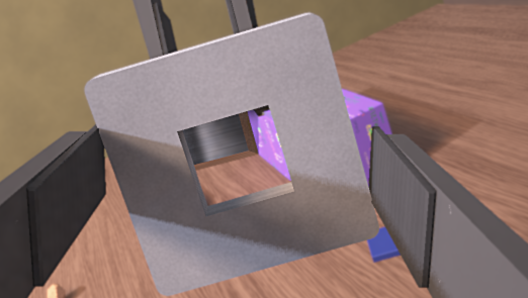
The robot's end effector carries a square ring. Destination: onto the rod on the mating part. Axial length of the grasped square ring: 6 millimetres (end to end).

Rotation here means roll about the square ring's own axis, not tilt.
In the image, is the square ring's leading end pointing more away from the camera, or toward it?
Away
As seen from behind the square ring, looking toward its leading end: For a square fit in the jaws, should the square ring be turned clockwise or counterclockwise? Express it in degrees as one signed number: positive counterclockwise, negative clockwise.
-17
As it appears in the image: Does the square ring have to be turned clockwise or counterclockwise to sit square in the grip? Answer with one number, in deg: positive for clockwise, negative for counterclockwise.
+17
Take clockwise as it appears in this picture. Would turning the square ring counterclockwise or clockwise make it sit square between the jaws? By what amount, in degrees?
Clockwise, 17 degrees
